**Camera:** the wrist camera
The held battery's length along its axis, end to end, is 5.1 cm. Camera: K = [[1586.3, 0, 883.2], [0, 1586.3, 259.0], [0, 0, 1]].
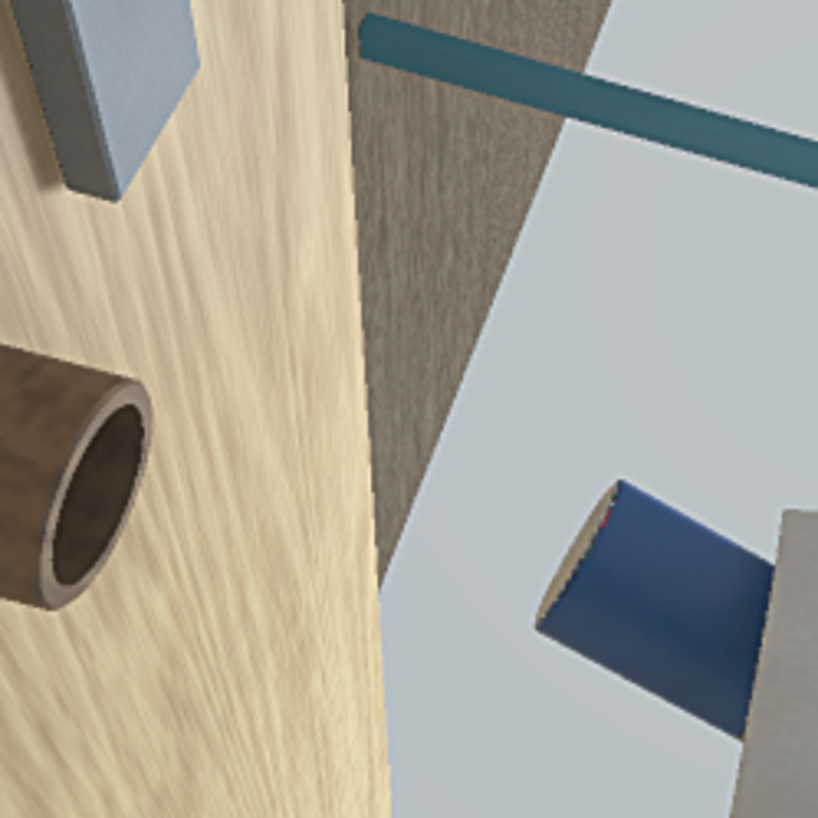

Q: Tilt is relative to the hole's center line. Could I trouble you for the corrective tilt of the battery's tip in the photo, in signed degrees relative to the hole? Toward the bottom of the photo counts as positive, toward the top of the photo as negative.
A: +14°
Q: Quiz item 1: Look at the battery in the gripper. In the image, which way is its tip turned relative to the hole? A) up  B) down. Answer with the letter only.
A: A
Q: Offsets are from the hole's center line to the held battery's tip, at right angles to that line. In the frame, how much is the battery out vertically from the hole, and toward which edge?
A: 5.2 mm, toward the top edge
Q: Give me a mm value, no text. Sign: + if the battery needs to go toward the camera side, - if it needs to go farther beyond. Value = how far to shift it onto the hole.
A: -1.3
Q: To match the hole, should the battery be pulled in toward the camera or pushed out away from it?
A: Pushed out
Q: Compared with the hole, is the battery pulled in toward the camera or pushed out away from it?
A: Pulled in
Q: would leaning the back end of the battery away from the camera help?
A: no
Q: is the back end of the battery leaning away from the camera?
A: yes
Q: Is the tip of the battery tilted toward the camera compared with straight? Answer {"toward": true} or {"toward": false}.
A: {"toward": true}
